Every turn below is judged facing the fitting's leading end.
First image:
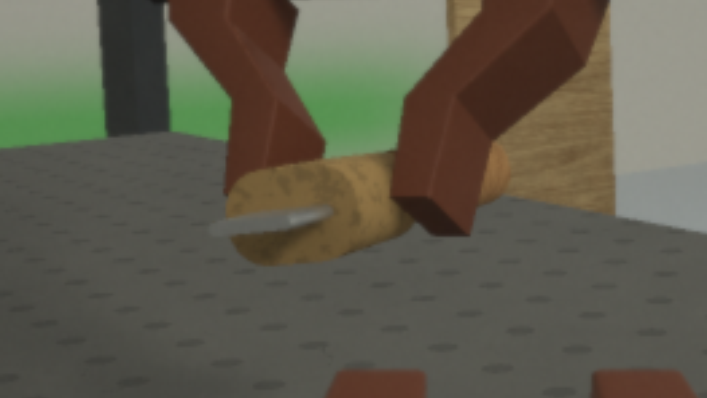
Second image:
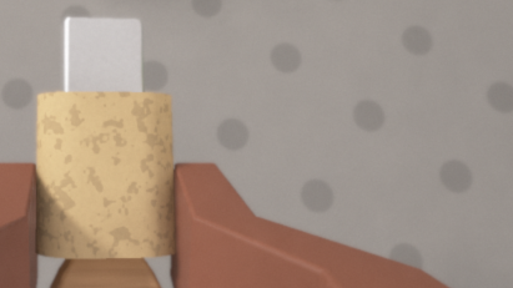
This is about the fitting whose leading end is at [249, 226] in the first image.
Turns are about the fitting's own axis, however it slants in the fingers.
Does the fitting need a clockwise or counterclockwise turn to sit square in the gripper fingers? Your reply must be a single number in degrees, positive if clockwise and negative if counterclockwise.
7

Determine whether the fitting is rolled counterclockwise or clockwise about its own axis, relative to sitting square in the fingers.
counterclockwise
